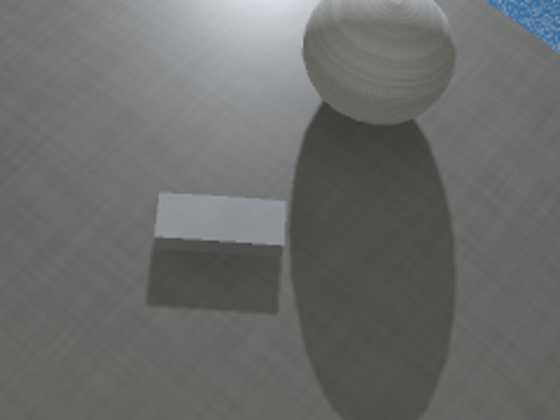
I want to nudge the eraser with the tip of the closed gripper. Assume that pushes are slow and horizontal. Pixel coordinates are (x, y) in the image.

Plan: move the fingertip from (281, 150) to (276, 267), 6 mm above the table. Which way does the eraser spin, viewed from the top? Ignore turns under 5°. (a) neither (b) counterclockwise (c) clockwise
c
